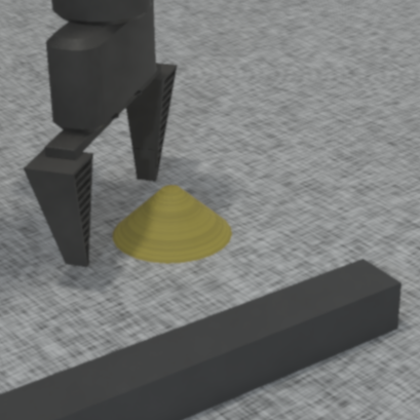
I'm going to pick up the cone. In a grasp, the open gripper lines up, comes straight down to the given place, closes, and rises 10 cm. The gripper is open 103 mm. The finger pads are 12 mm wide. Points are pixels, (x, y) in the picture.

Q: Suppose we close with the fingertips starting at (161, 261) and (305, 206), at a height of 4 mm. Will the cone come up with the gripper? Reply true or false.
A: false
